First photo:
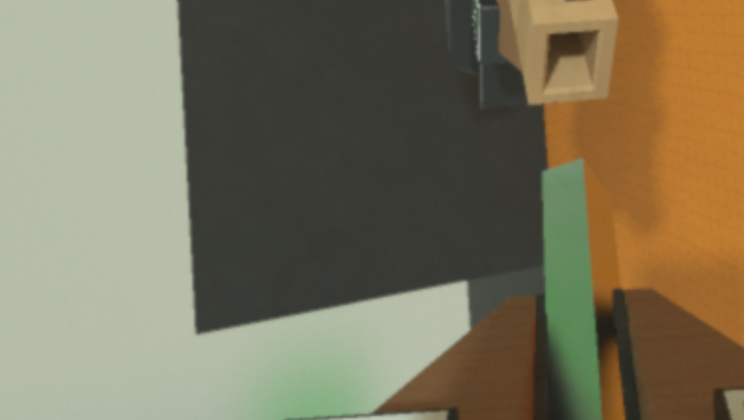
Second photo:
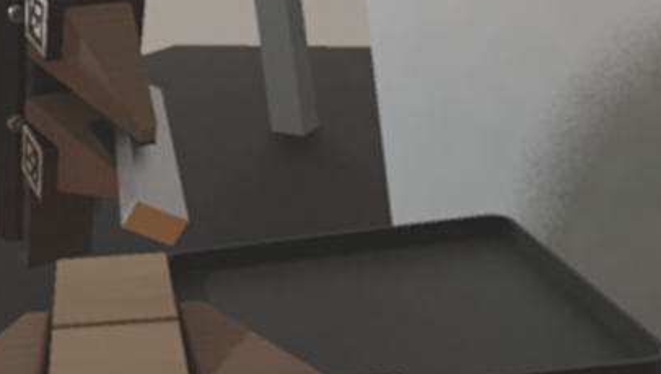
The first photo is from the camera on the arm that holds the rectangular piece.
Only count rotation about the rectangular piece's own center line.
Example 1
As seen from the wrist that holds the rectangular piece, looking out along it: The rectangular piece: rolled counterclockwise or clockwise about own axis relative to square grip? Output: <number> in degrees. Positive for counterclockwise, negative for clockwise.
22

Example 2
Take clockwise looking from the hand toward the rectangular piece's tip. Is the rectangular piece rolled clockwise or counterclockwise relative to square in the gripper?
Counterclockwise

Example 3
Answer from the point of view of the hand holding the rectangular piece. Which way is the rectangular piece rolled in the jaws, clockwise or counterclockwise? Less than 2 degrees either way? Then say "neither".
Counterclockwise
